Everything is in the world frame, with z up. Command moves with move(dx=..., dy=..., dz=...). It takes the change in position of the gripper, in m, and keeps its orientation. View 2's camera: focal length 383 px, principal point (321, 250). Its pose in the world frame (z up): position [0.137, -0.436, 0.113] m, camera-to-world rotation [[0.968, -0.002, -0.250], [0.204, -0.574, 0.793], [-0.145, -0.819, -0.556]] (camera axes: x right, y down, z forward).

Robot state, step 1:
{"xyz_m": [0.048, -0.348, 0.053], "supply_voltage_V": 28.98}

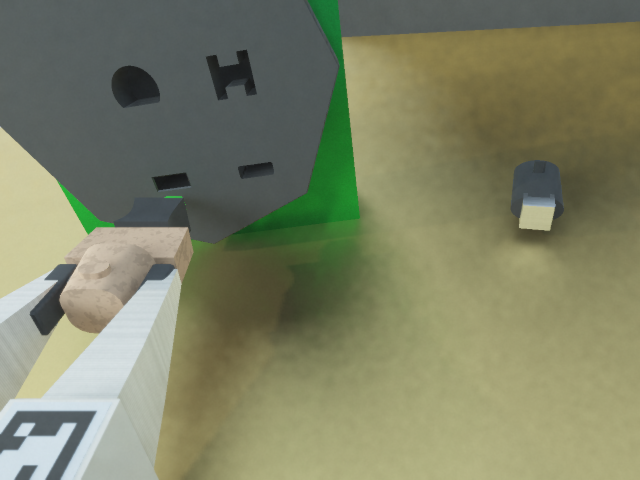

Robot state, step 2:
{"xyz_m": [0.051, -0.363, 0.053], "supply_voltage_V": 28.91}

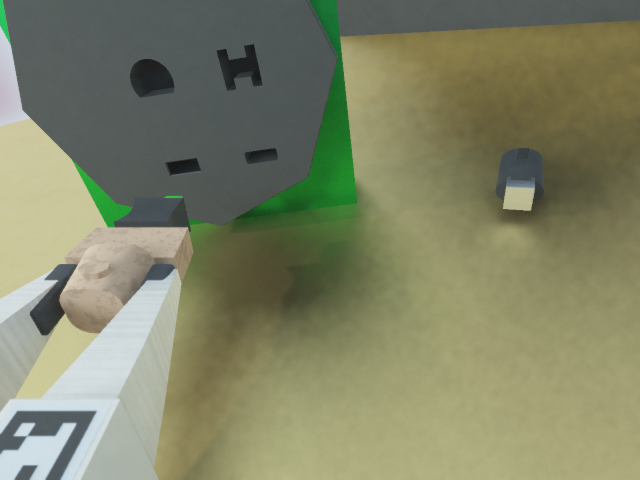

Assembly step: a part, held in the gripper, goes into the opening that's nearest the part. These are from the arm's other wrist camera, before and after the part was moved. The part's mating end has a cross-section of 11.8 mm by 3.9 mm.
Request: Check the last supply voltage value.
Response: 28.91 V

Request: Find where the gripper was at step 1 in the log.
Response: [0.048, -0.348, 0.053]

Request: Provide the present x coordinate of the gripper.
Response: 0.051 m

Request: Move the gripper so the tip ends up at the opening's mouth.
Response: move(dx=-0.004, dy=0.018, dz=0.006)
